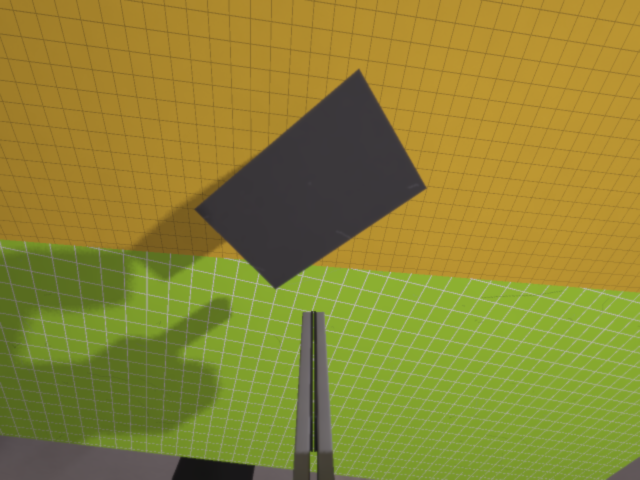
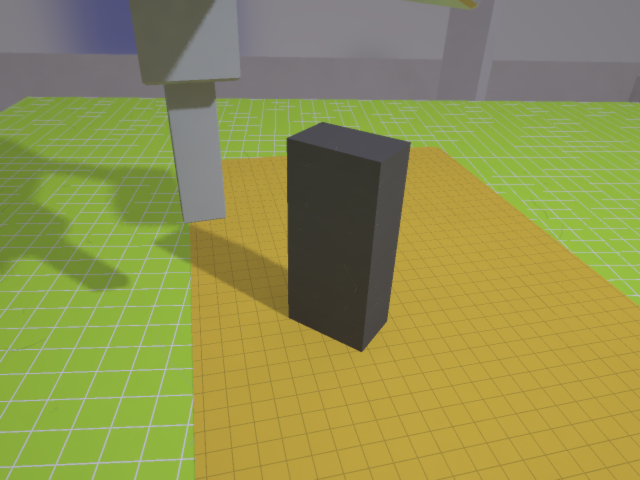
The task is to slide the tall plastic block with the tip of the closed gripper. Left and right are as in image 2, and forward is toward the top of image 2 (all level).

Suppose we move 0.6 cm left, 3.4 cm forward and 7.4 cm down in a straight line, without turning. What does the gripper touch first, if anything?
The tall plastic block
